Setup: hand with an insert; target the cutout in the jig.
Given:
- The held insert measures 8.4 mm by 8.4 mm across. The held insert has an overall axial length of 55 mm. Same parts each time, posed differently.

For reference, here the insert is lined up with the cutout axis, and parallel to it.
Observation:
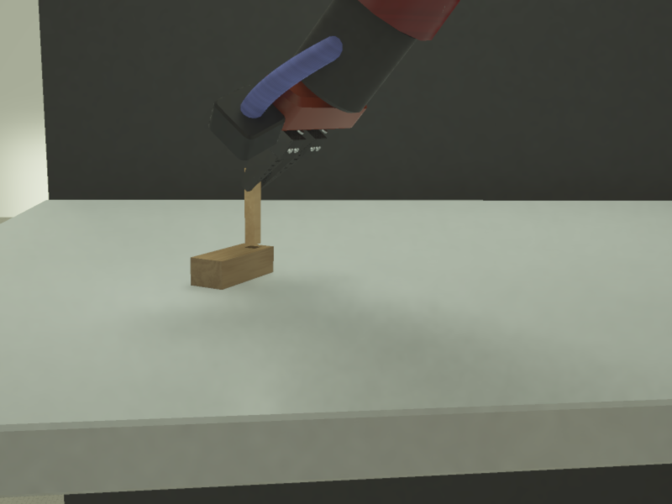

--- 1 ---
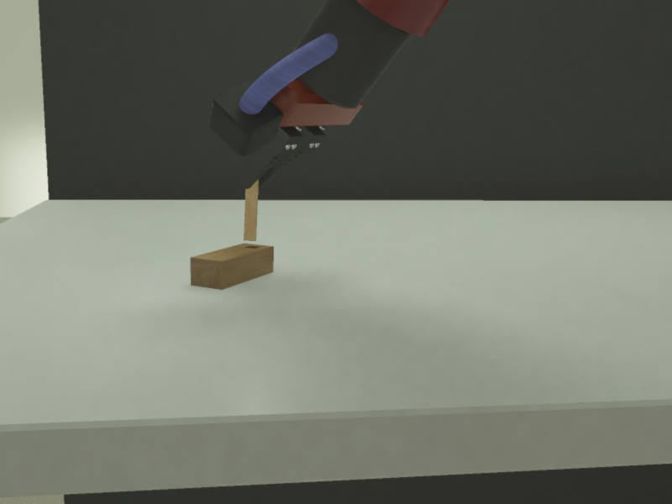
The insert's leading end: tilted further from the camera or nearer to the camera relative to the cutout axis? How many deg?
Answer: Nearer, 11°

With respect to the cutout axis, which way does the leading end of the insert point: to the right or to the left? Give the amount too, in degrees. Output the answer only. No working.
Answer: Left, 2°

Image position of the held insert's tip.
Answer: [249, 240]

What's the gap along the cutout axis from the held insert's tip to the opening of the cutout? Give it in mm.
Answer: 4.5 mm

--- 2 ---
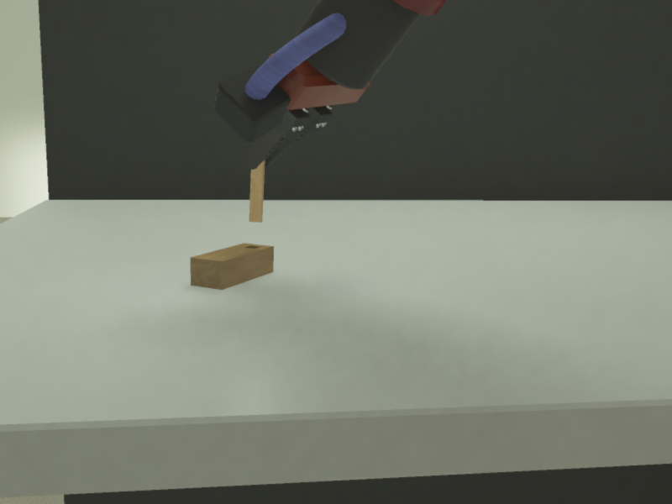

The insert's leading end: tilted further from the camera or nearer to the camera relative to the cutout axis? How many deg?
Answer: Nearer, 5°

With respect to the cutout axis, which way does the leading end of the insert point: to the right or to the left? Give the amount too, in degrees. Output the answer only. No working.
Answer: Left, 2°

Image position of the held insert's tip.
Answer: [255, 221]

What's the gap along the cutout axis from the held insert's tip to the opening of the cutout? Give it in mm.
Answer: 18.9 mm

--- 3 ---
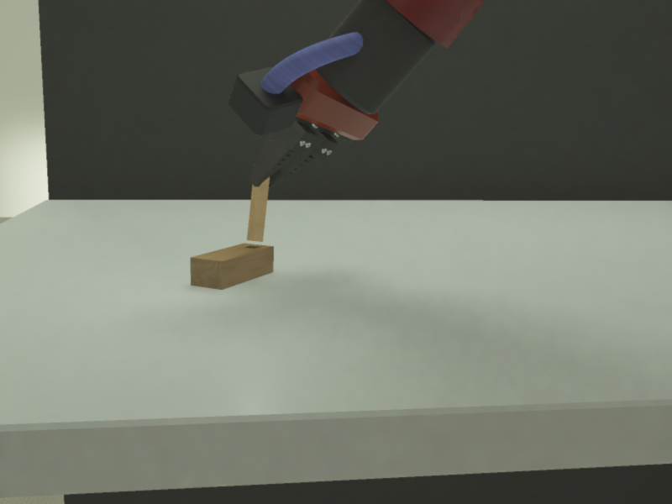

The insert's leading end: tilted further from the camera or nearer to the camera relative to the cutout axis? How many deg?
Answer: Nearer, 10°

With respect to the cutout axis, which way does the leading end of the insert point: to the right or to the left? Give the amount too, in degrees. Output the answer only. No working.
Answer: Left, 6°

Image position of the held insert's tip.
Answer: [254, 241]

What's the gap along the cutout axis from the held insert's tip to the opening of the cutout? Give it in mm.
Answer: 4.5 mm

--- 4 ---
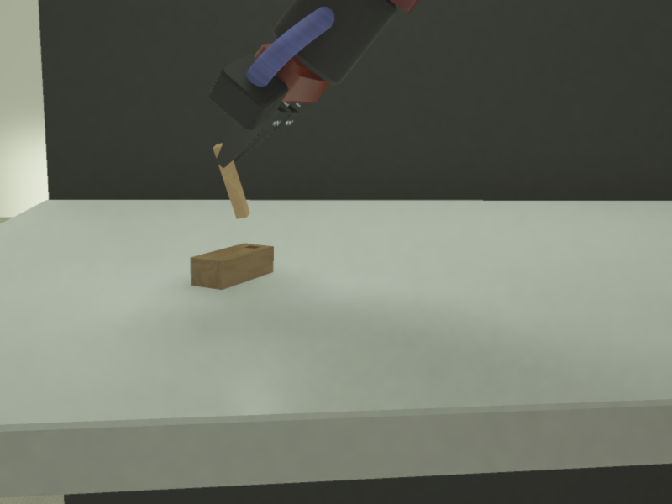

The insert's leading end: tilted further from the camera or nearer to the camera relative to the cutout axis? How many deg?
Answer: Further, 12°

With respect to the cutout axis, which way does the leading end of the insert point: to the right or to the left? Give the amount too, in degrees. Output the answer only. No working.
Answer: Right, 17°

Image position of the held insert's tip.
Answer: [243, 215]

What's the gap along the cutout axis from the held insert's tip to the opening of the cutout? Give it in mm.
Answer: 22.4 mm

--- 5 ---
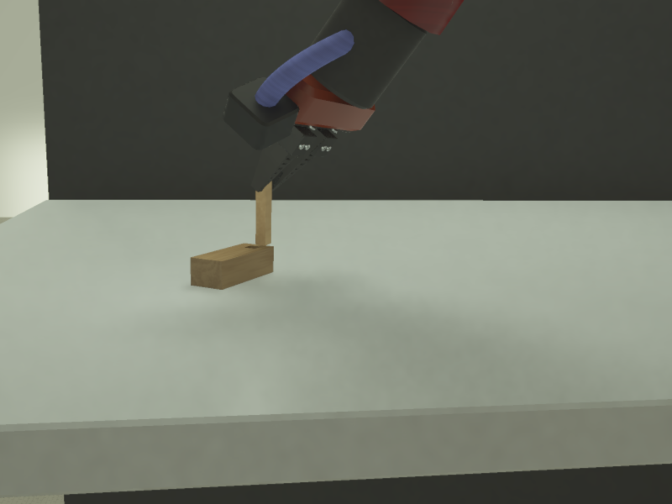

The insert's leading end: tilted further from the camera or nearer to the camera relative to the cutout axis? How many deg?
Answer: Further, 6°

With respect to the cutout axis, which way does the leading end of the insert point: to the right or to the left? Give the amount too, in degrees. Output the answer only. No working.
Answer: 0°

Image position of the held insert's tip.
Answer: [263, 243]

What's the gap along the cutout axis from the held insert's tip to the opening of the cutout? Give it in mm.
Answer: 1.7 mm

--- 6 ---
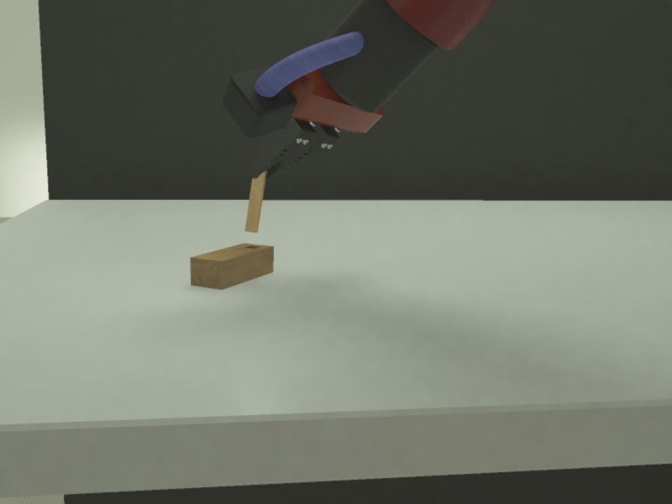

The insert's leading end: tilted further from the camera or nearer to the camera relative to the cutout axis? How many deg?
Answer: Nearer, 3°

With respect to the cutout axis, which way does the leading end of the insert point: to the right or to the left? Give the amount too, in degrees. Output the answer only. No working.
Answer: Left, 8°

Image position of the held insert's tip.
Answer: [251, 231]

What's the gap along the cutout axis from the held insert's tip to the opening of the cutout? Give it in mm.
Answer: 10.9 mm

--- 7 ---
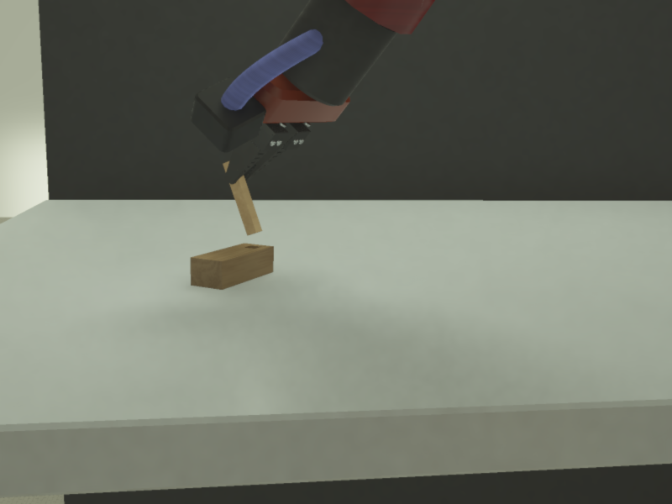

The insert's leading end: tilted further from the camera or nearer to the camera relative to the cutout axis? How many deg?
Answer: Nearer, 11°

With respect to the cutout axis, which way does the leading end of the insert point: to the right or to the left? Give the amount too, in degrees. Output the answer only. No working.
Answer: Right, 19°

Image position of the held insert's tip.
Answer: [254, 233]

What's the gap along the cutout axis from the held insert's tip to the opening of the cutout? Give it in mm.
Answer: 10.2 mm
